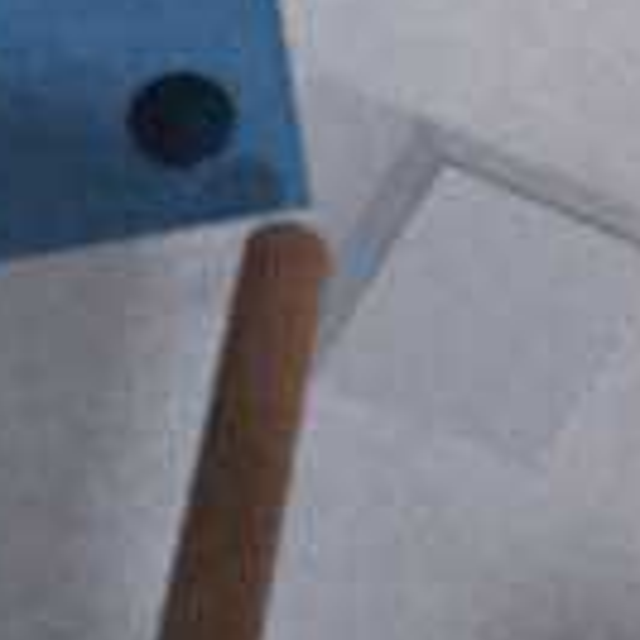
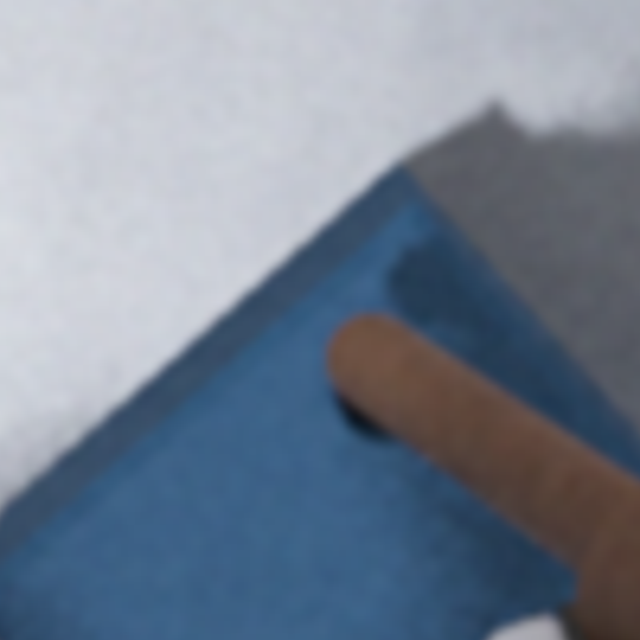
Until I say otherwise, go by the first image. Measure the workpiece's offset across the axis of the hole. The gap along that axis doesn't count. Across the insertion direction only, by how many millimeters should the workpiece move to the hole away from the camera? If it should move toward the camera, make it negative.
-2.5 mm
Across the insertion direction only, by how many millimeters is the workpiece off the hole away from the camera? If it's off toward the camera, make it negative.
+2.5 mm
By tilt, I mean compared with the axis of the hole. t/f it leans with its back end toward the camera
false
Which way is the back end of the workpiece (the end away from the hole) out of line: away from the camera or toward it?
Away from the camera
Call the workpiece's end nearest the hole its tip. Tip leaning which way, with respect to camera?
Toward the camera.
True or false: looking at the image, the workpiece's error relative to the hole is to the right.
True
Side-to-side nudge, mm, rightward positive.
-5.8 mm
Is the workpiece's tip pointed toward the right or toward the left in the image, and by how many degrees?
Toward the right, 17°
